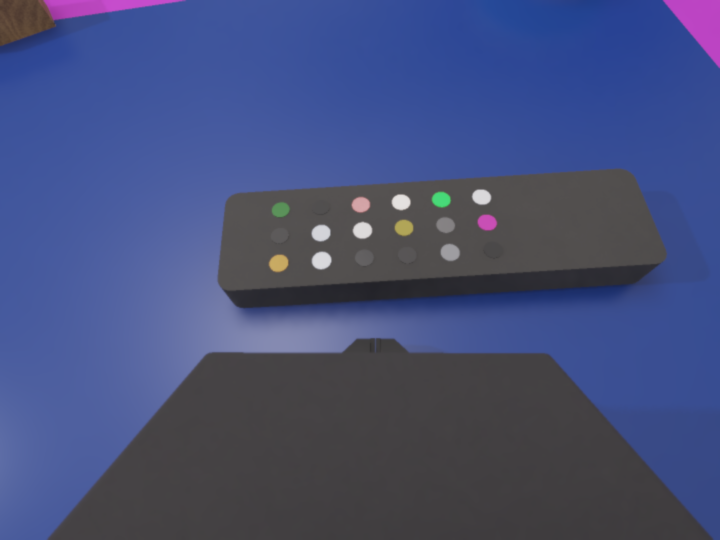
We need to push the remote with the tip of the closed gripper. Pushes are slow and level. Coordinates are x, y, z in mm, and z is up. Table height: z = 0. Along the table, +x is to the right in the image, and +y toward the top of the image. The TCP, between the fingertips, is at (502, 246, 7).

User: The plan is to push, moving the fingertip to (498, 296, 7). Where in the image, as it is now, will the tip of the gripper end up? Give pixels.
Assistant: (363, 229)

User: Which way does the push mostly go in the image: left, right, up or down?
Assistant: up

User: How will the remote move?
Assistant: It slides, and turns clockwise by about 20° (seen from above).

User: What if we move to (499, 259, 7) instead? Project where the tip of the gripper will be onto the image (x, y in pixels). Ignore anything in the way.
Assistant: (366, 312)

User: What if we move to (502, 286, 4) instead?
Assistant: (374, 254)

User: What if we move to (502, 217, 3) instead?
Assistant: (377, 431)

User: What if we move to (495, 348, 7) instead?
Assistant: (355, 134)
